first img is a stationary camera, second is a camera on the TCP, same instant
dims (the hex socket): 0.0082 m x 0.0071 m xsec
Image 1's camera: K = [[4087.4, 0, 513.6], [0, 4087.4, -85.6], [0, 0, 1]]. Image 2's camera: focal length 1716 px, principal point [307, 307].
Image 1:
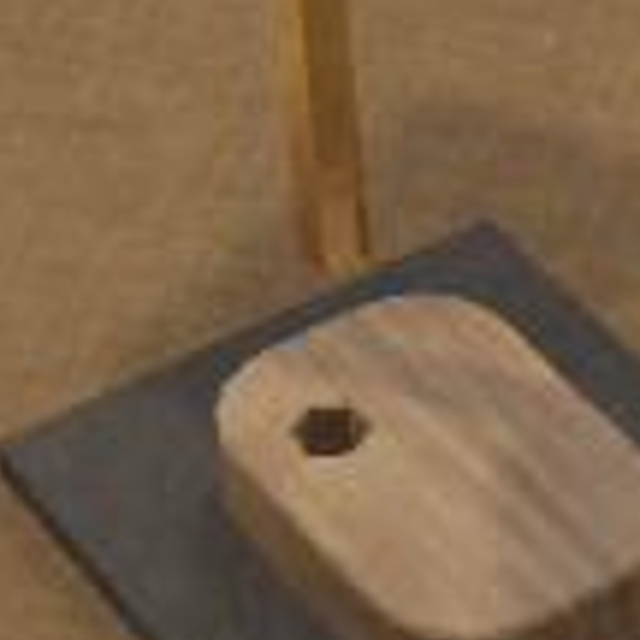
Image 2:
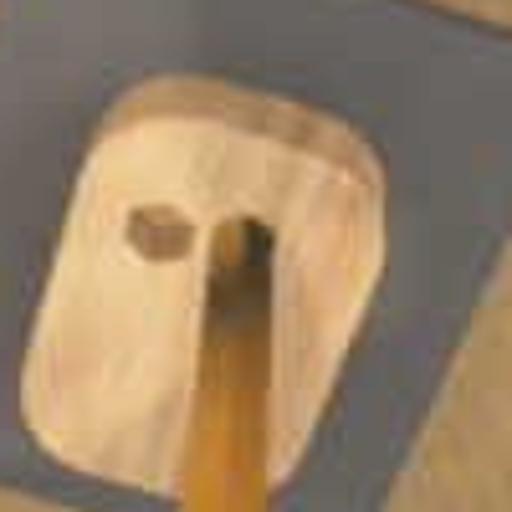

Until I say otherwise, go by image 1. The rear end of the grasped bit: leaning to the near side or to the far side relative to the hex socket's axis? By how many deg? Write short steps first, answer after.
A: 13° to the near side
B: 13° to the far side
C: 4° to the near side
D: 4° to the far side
If it were straight, the grasped bit would be seen about 50° from end-on
It's seen about 54° from end-on
Its rear end leans 54 - 50 = 4° to the far side, so its leading end points to the near side
Answer: D
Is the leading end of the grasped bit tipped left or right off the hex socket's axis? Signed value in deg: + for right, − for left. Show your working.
Leading end at [335, 255]
20 mm back along its center line: [320, 95]
If it were straight, that would be at [324, 103]
The difference has a component of 3.9 px left
At about 9.97 px/mm, that's 3.9 / 9.97 = 0.4 mm
Its rear end leans asin(0.4 / 20) = 1° that way, so its leading end points right
Answer: +1
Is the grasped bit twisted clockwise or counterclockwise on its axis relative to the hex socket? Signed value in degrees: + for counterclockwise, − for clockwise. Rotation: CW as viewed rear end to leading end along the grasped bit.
+13
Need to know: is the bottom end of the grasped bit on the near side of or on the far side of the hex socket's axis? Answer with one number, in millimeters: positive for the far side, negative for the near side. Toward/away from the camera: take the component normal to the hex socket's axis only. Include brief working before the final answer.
Image 1: leading end at [335, 255], hex socket at [330, 428]
Image 2: leading end at [242, 242], hex socket at [158, 236]
Let g be the gap along the axis, d the offset away from image 1's camera, and s the offset to the right in image 1
s ≈ 1.8 mm
In image 1 it looks 17.6 mm out along the axis: 0.73 g + 0.68 d = 17.6
In image 2 it looks -1.3 mm out along the axis: 0.52 g - 0.71 d + 0.48 s = -1.3
Solving: g = 12.6 mm, d = 12.3 mm
Answer: +12.3
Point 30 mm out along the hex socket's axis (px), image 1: [313, 203]
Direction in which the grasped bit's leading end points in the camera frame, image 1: [0.05, 0.85, 0.52]
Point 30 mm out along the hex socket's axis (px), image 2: [121, 396]
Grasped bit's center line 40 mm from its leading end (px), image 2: [225, 469]
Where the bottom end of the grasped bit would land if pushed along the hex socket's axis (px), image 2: [251, 182]
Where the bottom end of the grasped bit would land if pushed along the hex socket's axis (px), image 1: [341, 347]
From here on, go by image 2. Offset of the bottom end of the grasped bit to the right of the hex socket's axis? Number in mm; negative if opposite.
+8.8
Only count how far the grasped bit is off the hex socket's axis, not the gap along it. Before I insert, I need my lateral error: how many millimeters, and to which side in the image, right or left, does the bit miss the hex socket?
8.8 mm, right
